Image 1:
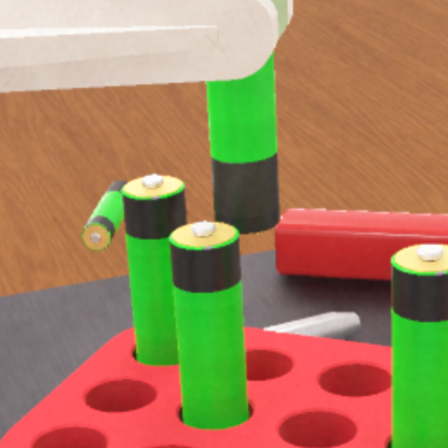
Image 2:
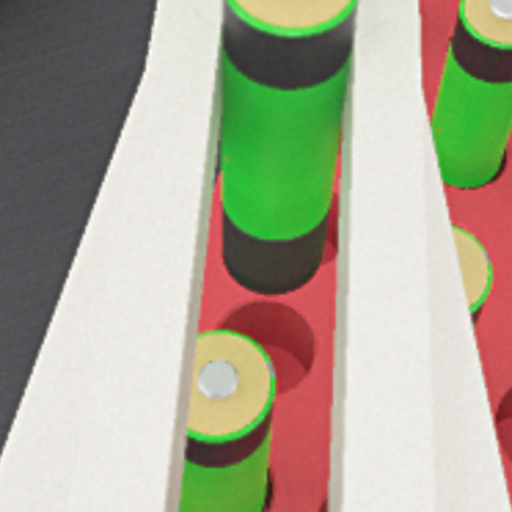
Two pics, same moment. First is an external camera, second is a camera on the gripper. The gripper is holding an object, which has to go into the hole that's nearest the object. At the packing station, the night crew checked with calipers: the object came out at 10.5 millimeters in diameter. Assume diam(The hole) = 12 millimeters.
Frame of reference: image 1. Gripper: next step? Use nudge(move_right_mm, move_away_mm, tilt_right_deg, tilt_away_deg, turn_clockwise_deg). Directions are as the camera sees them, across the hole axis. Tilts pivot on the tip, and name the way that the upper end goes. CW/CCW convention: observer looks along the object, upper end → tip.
nudge(0.5, -0.1, 0, 0, 0)
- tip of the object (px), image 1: (247, 223)
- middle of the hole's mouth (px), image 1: (257, 363)
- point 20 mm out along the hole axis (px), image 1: (252, 254)
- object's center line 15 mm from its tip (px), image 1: (243, 134)
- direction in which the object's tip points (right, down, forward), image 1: [0.10, 0.89, 0.44]
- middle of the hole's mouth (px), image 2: (265, 346)
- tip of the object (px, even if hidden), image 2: (272, 250)
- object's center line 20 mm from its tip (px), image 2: (280, 146)
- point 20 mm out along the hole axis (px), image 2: (271, 269)
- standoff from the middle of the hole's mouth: 25.4 mm
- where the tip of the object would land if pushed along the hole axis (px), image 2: (265, 350)
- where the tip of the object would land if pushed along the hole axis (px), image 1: (254, 363)
